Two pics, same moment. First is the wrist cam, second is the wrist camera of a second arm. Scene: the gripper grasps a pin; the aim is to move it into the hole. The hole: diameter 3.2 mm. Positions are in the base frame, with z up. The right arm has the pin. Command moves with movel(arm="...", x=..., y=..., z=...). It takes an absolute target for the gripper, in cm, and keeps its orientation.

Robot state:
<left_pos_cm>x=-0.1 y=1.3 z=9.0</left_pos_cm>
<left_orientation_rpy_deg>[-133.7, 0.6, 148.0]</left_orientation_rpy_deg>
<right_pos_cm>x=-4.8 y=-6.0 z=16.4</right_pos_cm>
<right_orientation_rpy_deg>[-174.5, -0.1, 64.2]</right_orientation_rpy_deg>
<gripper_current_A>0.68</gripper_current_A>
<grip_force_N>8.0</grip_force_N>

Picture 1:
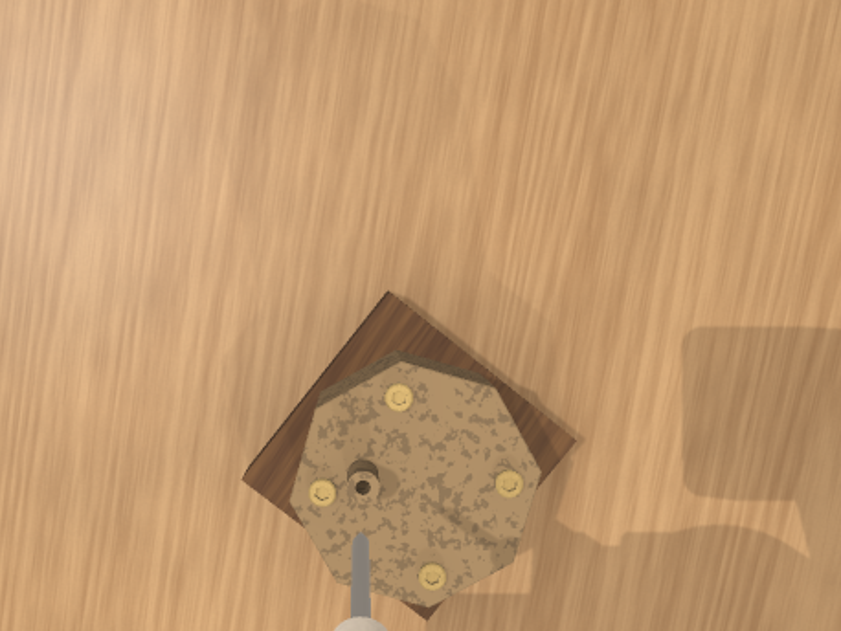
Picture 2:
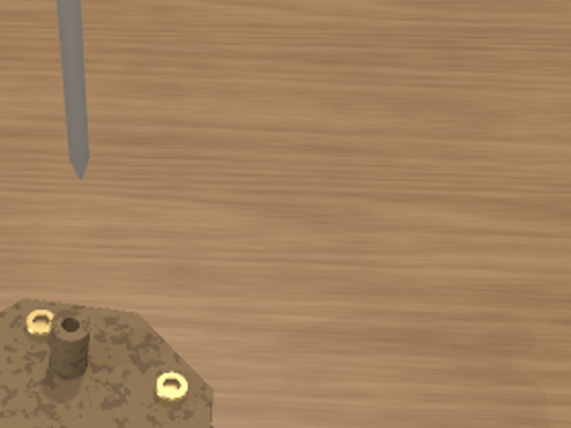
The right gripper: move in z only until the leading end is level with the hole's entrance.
movel(arm="right", x=-4.8, y=-6.0, z=13.0)
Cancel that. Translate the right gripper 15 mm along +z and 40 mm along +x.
movel(arm="right", x=-0.8, y=-6.0, z=17.9)
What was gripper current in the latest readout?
0.68 A
